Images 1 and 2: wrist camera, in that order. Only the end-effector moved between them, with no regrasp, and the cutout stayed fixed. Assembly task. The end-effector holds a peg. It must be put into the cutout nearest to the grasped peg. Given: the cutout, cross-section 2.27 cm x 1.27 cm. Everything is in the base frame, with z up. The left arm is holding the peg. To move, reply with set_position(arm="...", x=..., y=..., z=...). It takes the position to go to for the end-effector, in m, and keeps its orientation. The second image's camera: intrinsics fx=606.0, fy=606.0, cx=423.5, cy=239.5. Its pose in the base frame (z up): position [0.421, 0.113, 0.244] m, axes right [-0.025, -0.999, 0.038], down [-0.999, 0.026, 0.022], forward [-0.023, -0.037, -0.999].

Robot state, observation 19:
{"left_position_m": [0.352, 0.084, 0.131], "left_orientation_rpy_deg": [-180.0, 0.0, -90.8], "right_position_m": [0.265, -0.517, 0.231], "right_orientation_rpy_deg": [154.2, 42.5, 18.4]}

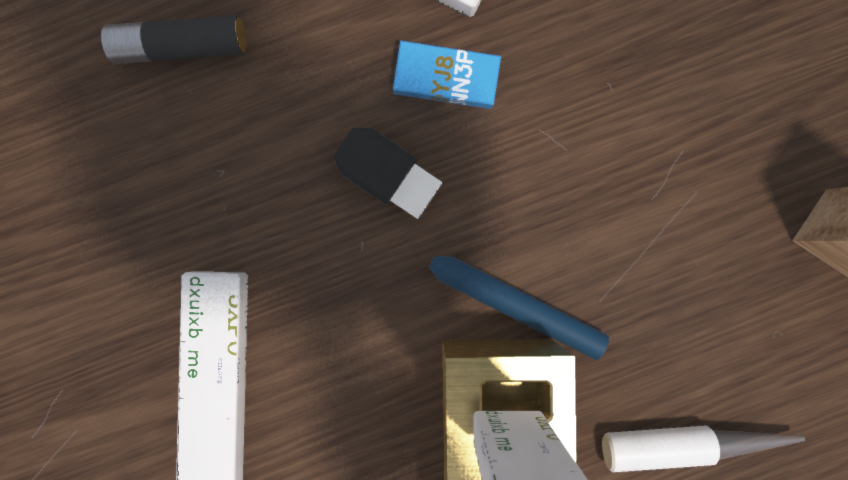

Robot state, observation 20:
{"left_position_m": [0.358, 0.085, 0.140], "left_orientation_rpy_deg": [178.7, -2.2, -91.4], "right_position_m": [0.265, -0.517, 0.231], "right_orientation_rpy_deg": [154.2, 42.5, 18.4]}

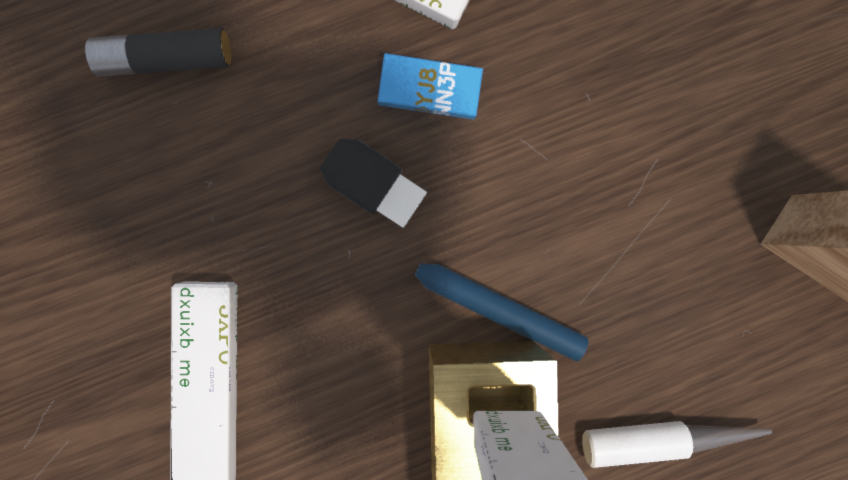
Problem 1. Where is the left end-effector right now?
[0.358, 0.085, 0.140]

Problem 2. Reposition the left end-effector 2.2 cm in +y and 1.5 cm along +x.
set_position(arm="left", x=0.373, y=0.107, z=0.140)
